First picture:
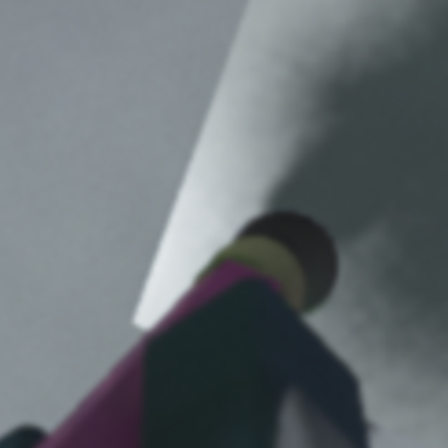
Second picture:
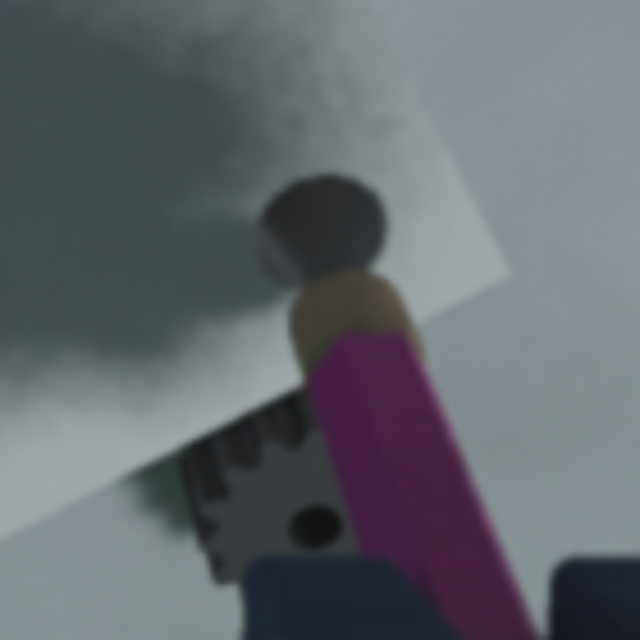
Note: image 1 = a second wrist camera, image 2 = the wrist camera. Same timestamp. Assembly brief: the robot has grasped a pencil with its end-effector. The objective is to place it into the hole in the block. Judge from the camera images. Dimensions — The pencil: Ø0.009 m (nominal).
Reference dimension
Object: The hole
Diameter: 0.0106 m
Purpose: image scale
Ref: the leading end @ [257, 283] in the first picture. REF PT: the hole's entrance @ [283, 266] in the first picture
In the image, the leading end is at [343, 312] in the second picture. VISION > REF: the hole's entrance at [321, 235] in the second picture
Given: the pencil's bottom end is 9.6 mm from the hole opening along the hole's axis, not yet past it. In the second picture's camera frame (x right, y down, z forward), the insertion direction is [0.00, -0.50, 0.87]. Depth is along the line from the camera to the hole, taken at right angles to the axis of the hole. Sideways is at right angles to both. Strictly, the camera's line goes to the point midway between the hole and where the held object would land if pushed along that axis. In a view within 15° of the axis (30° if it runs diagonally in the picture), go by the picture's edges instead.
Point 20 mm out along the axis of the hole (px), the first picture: [251, 345]
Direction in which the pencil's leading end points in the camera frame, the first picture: [0.24, -0.39, 0.89]
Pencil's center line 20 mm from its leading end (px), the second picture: [404, 475]
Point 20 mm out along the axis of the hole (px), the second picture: [379, 356]
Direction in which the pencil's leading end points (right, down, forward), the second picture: [0.00, -0.57, 0.82]
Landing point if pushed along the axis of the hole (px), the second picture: [317, 257]
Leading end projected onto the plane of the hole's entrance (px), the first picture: [272, 249]

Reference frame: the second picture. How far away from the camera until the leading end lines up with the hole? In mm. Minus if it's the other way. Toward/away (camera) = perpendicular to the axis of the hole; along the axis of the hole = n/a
-2

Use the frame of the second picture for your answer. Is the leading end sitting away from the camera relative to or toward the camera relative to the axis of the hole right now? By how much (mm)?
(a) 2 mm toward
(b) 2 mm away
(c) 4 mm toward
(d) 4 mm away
b

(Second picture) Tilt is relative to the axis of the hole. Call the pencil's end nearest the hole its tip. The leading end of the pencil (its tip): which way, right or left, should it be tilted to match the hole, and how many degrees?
Left, 2.5°

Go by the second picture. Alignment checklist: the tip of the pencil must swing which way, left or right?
left

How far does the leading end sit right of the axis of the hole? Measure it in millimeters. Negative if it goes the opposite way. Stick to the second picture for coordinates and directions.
-1

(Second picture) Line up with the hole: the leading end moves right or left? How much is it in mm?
1 mm right

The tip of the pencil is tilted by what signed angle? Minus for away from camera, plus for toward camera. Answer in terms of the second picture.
+4.7°

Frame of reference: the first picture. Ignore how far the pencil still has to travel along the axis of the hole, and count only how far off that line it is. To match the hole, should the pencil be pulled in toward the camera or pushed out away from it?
Pushed out

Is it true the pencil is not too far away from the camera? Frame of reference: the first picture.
Yes
